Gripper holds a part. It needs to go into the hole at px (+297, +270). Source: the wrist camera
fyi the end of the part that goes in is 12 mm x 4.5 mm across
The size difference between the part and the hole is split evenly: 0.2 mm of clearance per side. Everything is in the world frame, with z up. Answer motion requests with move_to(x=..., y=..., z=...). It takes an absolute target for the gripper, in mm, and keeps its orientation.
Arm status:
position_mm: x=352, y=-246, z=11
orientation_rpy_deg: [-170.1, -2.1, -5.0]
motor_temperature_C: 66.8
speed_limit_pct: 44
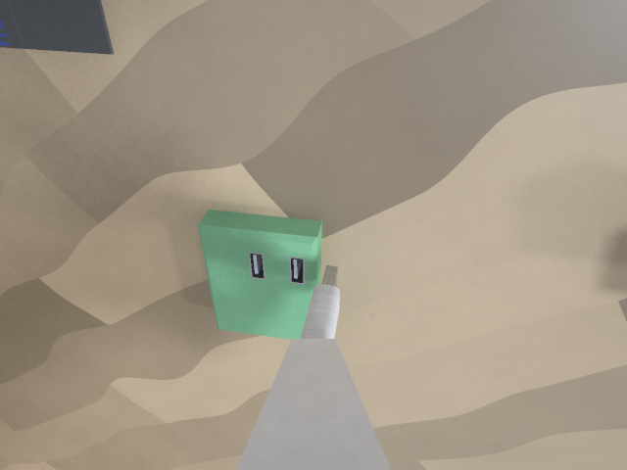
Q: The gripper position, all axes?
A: x=352, y=-246, z=11

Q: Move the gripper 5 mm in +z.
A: move_to(x=352, y=-246, z=16)

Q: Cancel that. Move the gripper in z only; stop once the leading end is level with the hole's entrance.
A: move_to(x=352, y=-246, z=9)
